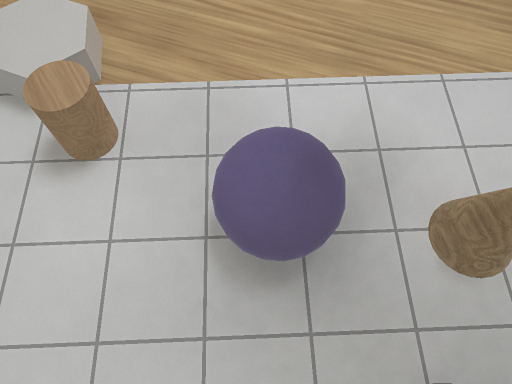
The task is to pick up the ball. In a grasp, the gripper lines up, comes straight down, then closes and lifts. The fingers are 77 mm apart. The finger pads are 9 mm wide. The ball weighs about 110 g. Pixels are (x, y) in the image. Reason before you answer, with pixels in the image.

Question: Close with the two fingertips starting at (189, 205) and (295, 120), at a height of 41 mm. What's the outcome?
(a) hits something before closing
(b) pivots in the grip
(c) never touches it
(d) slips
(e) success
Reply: Way in: clear.
The fingers overlap it by 22 mm from their tips.
They meet a corner or a slope.
That's too steep for friction to hold.
Answer: d
